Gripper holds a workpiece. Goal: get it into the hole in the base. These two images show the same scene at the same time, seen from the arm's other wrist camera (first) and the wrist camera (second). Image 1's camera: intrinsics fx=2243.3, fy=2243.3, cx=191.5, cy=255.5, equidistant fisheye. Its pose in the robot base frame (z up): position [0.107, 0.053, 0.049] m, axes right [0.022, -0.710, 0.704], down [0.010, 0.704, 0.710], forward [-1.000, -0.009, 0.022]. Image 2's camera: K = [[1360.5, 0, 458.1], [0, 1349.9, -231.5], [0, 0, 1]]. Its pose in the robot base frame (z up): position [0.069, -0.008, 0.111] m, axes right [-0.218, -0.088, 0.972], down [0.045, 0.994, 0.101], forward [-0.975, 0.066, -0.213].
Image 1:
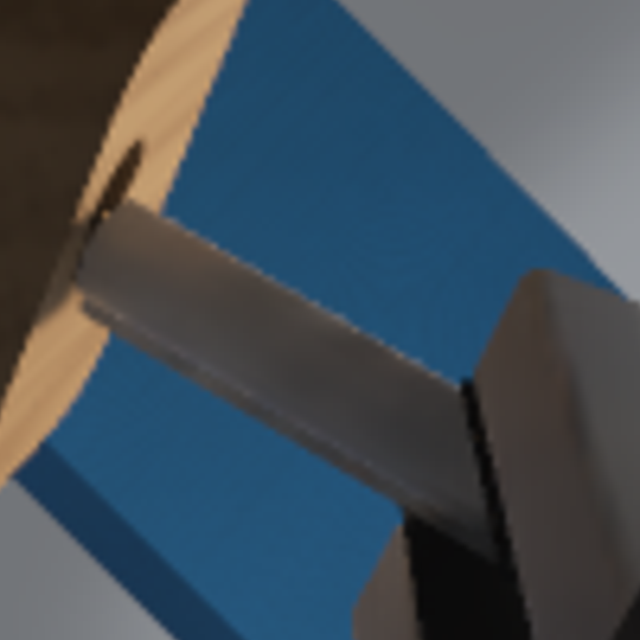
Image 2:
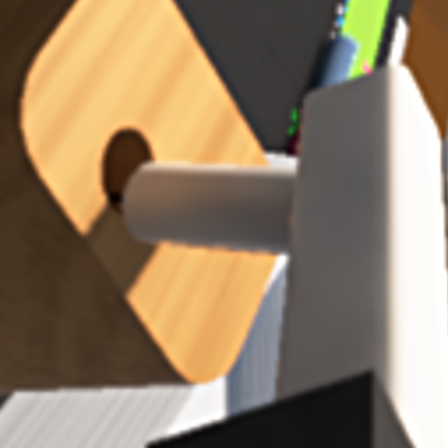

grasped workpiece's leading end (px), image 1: (104,245)
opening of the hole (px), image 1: (115,193)
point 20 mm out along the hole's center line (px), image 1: (337,305)
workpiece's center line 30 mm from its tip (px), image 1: (419,430)
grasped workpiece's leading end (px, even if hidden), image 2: (149,201)
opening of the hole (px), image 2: (128,171)
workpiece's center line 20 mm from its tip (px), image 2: (279,209)
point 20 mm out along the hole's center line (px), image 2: (276,154)
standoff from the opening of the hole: 1 mm
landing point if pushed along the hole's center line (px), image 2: (142,202)
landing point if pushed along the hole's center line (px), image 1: (94,240)
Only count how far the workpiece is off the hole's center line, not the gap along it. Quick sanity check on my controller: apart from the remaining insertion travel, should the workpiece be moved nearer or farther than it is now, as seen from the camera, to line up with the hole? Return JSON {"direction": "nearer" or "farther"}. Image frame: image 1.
{"direction": "nearer"}
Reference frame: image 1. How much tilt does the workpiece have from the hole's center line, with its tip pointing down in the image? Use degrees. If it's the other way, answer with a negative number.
-3.2
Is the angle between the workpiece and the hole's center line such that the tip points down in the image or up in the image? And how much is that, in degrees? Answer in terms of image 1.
up, 3.2 degrees
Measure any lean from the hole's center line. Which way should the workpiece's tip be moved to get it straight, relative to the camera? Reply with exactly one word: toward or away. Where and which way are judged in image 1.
toward
